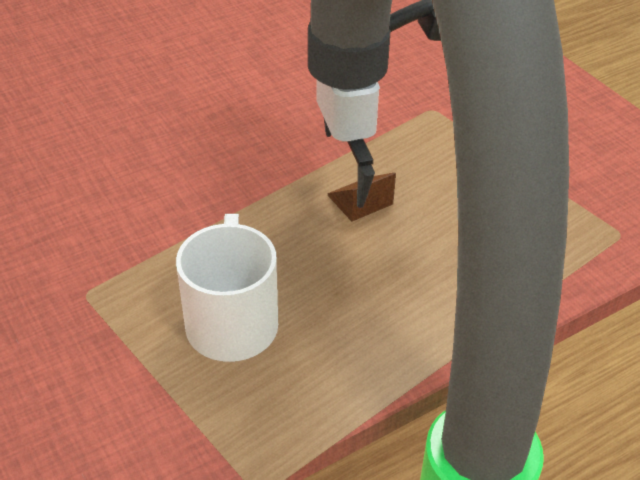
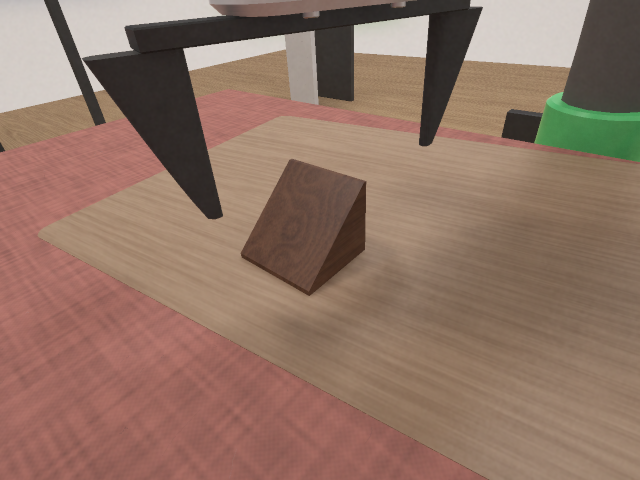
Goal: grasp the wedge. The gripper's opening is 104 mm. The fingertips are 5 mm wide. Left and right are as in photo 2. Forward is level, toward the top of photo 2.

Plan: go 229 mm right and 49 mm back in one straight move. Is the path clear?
No.
